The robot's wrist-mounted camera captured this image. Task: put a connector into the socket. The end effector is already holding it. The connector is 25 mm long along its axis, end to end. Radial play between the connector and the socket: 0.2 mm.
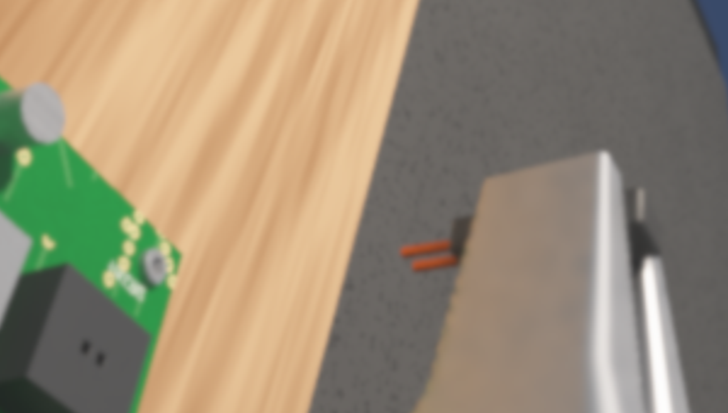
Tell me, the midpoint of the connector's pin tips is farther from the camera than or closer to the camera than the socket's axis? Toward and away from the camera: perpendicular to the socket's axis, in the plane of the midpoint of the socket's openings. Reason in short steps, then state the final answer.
Leading end at x=408, y=260, socket at x=94, y=354
Gap along the axis ≈ 37.4 mm
Pushed straight in, it lands at x=84, y=333
Its miss has a component of 7.0 px closer to the camera
Scale that way ≈ 6.48 px/mm
Offset = 7.0 / 6.48 = 1.1 mm
Answer: closer
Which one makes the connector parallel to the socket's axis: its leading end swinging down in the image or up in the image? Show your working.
Leading end at x=408, y=260
20 mm back along its center line: x=601, y=230
If it were straight, that would be at x=602, y=216
The difference has a component of 13.1 px down in the image
At about 11.05 px/mm, that's 13.1 / 11.05 = 1.2 mm
Its rear end leans asin(1.2 / 20) = 3° that way, so its leading end points up in the image
Answer: down
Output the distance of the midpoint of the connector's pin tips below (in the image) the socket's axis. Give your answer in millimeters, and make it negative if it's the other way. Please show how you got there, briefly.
Leading end at x=408, y=260, socket at x=94, y=354
Gap along the axis ≈ 37.4 mm
Pushed straight in, it lands at x=84, y=333
Its miss has a component of 22.9 px up in the image
Scale that way ≈ 9.85 px/mm
Offset = 22.9 / 9.85 = 2.3 mm
Answer: -2.3
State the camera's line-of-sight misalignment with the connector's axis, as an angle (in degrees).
63°
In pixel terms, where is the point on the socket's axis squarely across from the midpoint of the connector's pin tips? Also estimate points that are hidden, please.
x=417, y=283
